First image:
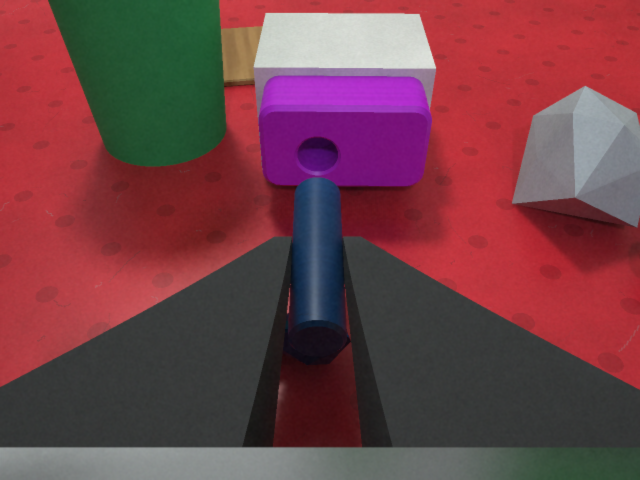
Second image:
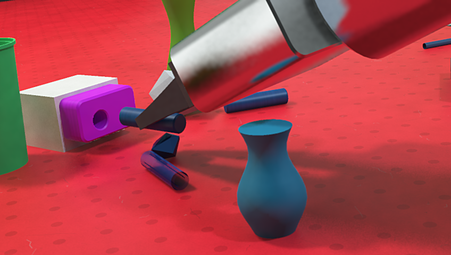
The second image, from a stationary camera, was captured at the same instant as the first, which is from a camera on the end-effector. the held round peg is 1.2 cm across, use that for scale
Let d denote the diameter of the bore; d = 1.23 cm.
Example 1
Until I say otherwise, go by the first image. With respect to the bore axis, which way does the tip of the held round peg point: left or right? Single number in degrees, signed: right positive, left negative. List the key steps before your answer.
Tip at [317, 193]
30 mm back along its center line: [317, 278]
If it were straight, that would be at [315, 276]
The difference has a component of 2.3 px right
At about 4.49 px/mm, that's 2.3 / 4.49 = 0.5 mm
Its rear end leans asin(0.5 / 30) = 1° that way, so its tip points left
Answer: -1

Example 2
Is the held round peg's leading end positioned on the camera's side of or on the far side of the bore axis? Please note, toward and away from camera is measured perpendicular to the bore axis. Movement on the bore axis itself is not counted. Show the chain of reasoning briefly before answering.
The first image: tip at [317, 193], bore at [317, 156]
The second image: tip at [125, 116], bore at [100, 119]
Let g be the gap along the axis, d the offset away from the first image's camera, and s the offset to the right in the first image
s ≈ 0.2 mm
In the first image it looks 9.6 mm out along the axis: 0.56 g + 0.83 d = 9.6
In the second image it looks -4.5 mm across the axis (down is positive): 0.94 d - 0.35 s = -4.5
Solving: g = 24.1 mm, d = -4.7 mm
Answer: camera's side

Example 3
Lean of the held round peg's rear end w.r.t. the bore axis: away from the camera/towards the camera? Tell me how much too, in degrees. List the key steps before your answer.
Tip at [317, 193]
30 mm back along its center line: [317, 278]
If it were straight, that would be at [315, 276]
The difference has a component of 1.4 px away from the camera
At about 3.09 px/mm, that's 1.4 / 3.09 = 0.5 mm
Its rear end leans asin(0.5 / 30) = 1° that way, so its tip points towards the camera
Answer: away, 1°

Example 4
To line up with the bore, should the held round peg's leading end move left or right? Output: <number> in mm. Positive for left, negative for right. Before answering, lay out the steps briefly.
Tip at [317, 193], bore at [317, 156]
Gap along the axis ≈ 24.0 mm
Pushed straight in, it lands at [318, 143]
Its miss has a component of 0.7 px right
Scale that way ≈ 3.37 px/mm
Offset = 0.7 / 3.37 = 0.2 mm
Answer: 0.2

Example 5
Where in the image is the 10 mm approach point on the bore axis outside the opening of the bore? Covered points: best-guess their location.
[317, 176]

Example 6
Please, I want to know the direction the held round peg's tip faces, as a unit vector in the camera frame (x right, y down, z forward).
[0.00, -0.69, 0.72]

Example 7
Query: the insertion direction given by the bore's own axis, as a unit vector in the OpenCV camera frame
[0.02, -0.68, 0.73]

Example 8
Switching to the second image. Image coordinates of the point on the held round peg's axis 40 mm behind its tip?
[171, 122]

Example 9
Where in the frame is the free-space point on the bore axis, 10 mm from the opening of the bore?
[111, 121]

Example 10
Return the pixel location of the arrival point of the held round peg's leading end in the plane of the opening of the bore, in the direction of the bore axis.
[100, 112]

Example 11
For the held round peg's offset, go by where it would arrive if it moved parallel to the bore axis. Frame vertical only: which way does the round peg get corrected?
Toward the bottom

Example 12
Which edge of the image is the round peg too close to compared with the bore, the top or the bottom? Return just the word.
top
